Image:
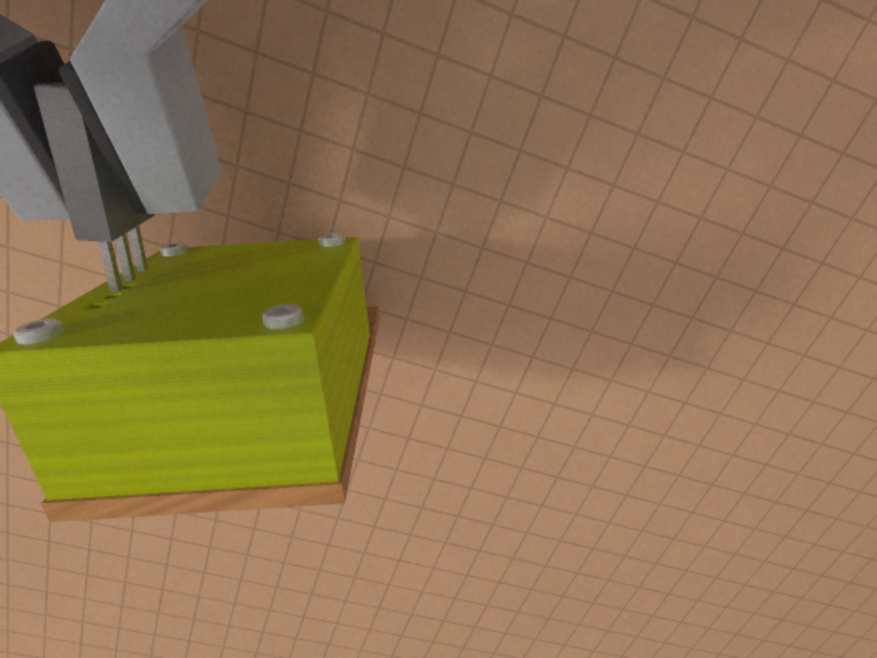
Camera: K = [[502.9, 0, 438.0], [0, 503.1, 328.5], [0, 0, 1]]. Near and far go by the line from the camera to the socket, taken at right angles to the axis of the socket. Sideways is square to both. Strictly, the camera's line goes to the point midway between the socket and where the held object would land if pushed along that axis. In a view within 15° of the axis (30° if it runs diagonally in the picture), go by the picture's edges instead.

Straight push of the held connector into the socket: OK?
No. Swing the held connector's rear end 4.1° left and 7.8° to the far side, pivoting on its tip. Move the held connector 3.9 mm left and 6.2 mm to the near side. Then push it straight in.
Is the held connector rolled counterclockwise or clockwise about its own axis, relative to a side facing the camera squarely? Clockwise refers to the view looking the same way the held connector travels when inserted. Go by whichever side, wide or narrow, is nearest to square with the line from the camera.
Clockwise
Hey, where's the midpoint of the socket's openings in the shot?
(110, 295)
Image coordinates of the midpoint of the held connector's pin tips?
(130, 279)
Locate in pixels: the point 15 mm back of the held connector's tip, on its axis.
(113, 204)
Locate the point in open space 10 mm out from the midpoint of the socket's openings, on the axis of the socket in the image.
(92, 242)
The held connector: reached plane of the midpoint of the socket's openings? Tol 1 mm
Yes
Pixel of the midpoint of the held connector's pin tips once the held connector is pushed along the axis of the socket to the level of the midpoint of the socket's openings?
(131, 282)
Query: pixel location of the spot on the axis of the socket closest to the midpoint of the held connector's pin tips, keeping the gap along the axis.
(109, 292)
